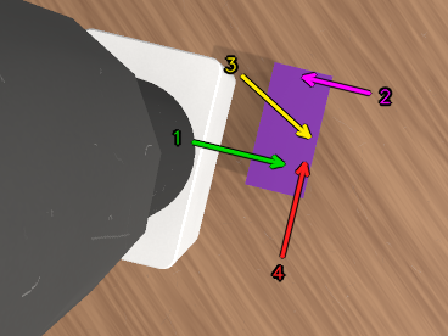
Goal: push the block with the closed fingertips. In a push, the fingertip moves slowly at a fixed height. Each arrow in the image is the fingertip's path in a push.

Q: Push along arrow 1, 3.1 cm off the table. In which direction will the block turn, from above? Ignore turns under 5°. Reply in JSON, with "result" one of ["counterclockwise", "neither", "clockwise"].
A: {"result": "counterclockwise"}
